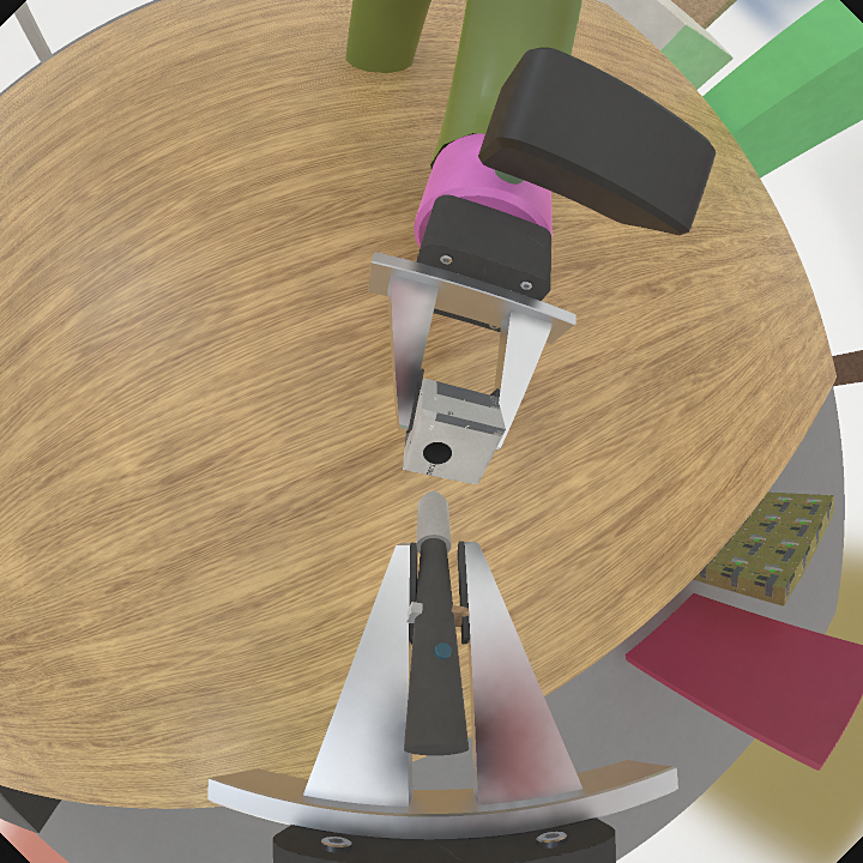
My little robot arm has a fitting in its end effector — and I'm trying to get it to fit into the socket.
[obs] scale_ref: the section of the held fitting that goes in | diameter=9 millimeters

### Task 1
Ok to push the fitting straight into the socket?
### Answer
Not yet. Tilt the fitting's tail end 8 deg away from the camera, pivoting on its leading end. Move the fitting 1.6 mm right and 1.3 mm away from the camera. Then guide it straight in.
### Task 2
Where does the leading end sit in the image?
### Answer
x=433, y=497
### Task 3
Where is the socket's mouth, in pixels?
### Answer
x=437, y=453
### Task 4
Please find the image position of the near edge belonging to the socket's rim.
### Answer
x=437, y=441
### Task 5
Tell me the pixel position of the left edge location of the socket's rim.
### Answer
x=422, y=453
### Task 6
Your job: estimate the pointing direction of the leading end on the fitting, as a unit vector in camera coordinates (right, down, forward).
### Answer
[-0.01, -0.48, 0.88]
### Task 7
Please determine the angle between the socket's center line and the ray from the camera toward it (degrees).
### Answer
40 deg
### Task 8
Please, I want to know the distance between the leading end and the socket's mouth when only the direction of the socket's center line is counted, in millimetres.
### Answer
21.9 mm
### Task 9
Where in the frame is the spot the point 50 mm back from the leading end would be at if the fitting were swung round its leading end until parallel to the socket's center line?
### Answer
x=433, y=662
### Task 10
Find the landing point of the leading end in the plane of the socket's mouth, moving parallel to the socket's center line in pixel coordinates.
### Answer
x=432, y=450
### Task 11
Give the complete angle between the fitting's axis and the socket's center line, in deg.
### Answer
8 deg
